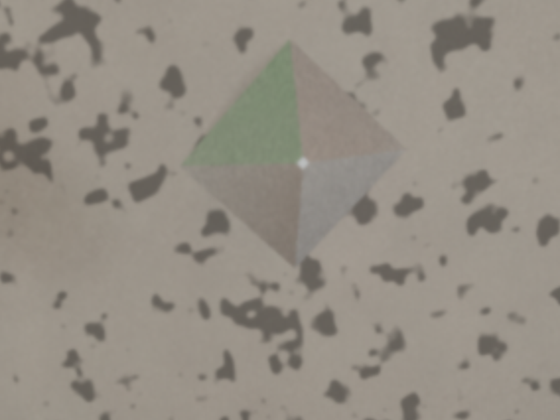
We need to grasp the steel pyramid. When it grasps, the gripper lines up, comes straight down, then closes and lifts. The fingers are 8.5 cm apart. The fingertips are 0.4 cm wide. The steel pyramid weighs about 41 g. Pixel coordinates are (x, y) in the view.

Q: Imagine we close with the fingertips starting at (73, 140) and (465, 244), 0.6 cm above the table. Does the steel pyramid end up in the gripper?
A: No.
